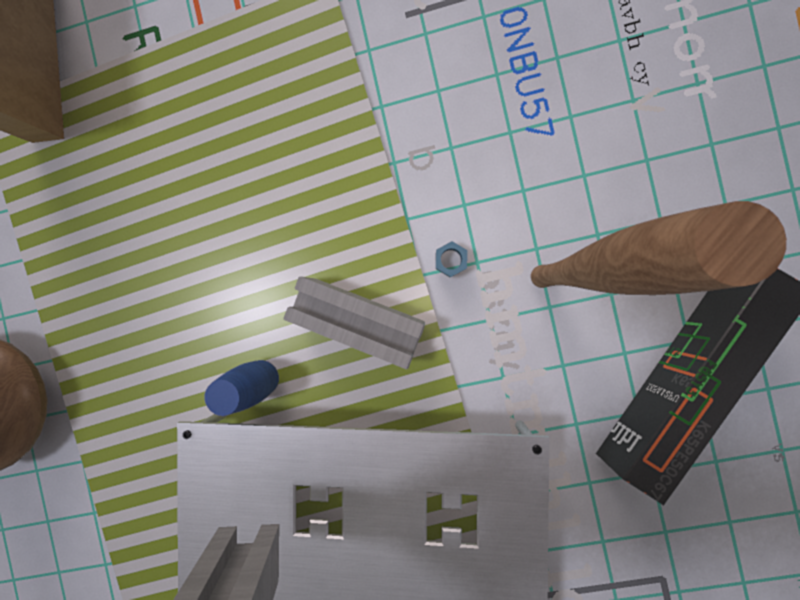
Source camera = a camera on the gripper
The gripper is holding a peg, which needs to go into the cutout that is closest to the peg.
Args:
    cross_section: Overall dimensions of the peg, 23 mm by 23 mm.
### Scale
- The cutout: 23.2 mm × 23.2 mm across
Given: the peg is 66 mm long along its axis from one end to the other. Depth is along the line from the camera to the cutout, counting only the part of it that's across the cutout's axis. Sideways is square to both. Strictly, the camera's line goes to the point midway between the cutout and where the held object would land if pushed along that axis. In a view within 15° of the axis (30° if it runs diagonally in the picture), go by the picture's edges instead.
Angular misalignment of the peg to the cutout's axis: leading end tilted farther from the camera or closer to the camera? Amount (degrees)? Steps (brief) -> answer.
If it were straight, the peg would be seen about 44° from end-on
It's seen about 38° from end-on
Its tail end leans 44 - 38 = 6° closer to the camera, so its leading end points farther from the camera
Answer: farther, 6°

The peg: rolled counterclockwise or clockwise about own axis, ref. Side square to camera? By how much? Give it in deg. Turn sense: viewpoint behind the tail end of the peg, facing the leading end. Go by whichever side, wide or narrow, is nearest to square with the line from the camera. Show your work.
Across its leading end, its midline runs from [221, 554] to [277, 551]
Square to the camera, that would run from [223, 544] to [275, 561]
So it's rolled about 23° counterclockwise
Answer: counterclockwise, 23°

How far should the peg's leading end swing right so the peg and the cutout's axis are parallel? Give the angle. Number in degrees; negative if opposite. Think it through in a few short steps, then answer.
Leading end at [249, 552]
10 mm back along its center line: [240, 573]
If it were straight, that would be at [235, 573]
The difference has a component of 4.5 px right
At about 2.72 px/mm, that's 4.5 / 2.72 = 1.7 mm
Its tail end leans asin(1.7 / 10) = 10° that way, so its leading end points left
Answer: 10

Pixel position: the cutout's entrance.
[318, 511]

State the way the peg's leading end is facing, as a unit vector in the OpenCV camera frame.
[-0.11, -0.01, 0.99]

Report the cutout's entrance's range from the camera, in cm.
19.5 cm

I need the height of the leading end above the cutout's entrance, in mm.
28.7 mm

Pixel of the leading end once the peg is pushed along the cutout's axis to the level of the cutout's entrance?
[280, 508]
